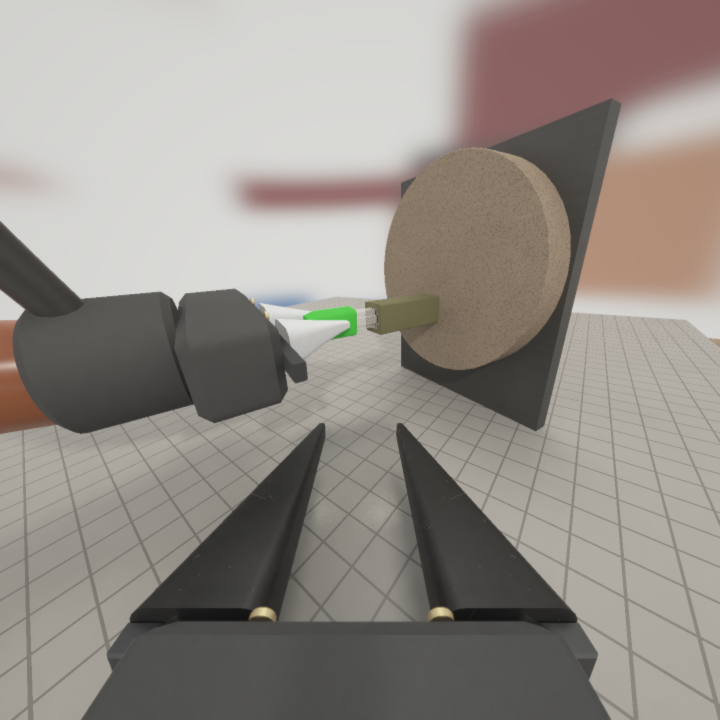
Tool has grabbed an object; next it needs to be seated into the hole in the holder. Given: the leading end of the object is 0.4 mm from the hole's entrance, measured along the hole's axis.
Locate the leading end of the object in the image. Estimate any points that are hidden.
(372, 317)
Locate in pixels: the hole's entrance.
(373, 318)
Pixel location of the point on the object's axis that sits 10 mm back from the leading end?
(359, 319)
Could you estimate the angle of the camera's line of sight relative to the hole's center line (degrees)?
58
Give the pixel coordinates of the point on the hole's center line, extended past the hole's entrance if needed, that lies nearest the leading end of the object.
(372, 318)
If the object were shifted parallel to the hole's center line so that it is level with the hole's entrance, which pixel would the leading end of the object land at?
(373, 317)
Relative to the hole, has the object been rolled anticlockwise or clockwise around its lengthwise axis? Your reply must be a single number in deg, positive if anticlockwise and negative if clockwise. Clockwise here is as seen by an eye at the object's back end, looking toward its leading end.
-5
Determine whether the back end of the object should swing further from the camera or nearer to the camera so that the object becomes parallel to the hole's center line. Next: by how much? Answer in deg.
3 degrees nearer
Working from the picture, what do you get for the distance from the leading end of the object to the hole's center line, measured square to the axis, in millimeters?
0.7
